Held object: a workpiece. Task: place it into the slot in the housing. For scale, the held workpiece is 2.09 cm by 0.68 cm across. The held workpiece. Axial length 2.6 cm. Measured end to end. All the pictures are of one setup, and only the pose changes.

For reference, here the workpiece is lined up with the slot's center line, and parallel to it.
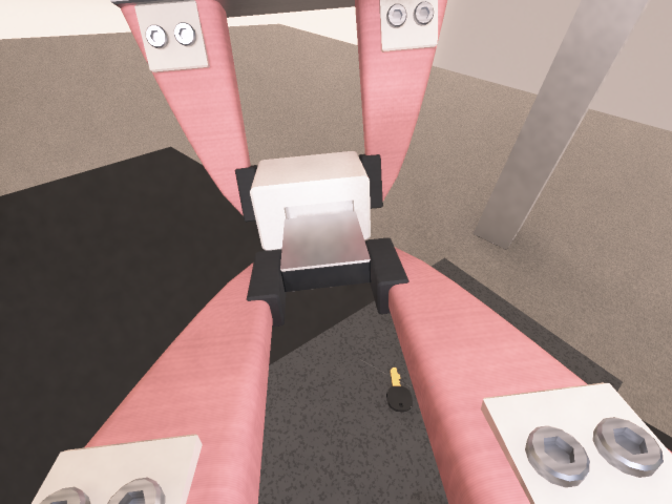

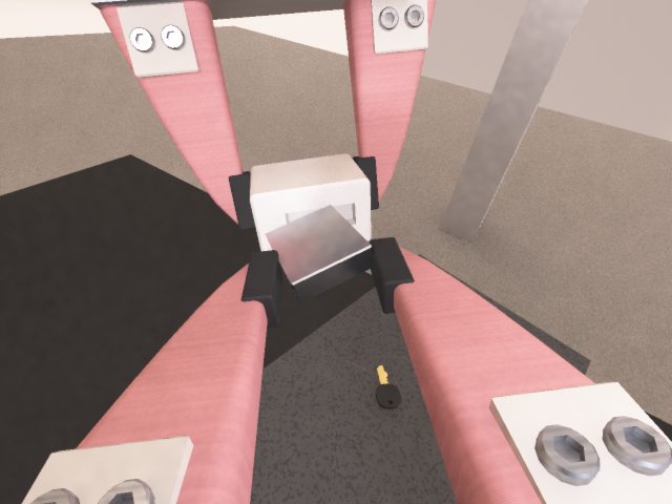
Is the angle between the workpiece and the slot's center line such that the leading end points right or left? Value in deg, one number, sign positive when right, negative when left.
-12
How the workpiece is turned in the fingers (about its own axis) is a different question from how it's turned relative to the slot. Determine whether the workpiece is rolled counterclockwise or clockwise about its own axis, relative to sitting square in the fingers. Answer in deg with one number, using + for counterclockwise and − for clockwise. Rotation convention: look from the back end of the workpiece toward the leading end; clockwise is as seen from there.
11
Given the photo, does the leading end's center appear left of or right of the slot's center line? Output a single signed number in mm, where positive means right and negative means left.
-6.6
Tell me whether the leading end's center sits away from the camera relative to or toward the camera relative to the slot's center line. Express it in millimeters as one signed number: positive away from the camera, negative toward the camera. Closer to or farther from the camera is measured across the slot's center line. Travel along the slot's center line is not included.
-1.8
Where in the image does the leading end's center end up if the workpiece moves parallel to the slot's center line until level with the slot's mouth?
[299, 220]
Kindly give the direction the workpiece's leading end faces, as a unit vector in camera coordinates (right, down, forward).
[-0.39, -0.48, 0.78]
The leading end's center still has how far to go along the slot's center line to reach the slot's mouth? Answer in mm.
5.0 mm

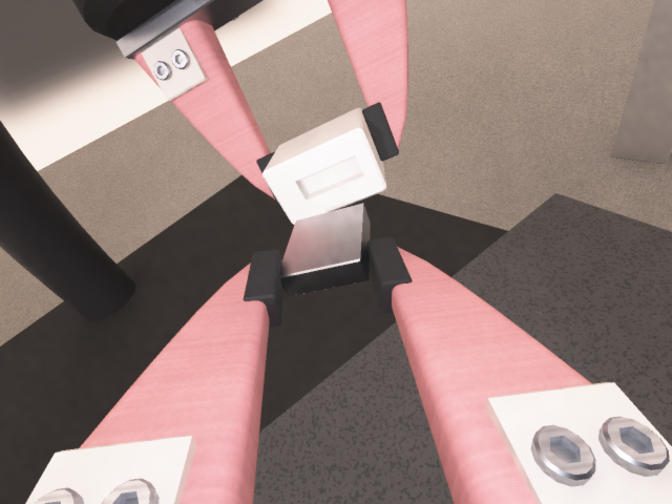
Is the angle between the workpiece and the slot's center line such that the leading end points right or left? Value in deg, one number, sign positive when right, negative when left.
1
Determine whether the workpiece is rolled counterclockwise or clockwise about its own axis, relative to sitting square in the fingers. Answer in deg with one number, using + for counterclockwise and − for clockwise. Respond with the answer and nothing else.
15
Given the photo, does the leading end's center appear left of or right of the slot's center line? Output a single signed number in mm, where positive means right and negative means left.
3.2
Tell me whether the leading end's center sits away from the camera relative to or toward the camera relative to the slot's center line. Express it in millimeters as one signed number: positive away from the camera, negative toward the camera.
5.3
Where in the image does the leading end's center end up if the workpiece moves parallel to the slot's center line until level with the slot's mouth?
[336, 194]
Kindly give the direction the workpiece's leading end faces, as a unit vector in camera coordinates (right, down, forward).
[0.09, -0.60, 0.79]
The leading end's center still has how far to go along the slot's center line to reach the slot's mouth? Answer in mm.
17.4 mm

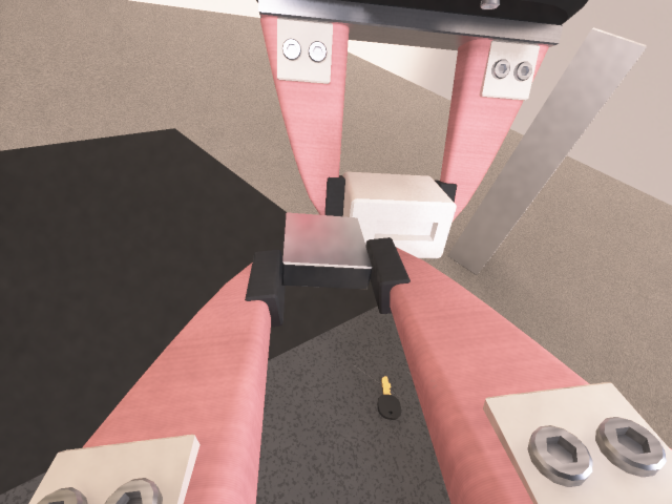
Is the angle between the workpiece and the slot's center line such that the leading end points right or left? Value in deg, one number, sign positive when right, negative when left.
0
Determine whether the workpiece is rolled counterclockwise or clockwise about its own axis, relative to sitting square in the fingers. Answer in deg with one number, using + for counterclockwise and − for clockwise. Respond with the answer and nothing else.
-11
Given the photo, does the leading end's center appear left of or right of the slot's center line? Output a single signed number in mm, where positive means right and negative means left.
-25.0
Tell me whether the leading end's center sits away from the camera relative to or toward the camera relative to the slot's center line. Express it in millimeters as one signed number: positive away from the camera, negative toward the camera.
-19.1
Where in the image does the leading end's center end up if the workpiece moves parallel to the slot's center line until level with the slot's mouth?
[319, 208]
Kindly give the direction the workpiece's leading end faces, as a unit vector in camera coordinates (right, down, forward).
[-0.09, -0.54, 0.84]
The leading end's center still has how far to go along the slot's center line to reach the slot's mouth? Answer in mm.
11.3 mm
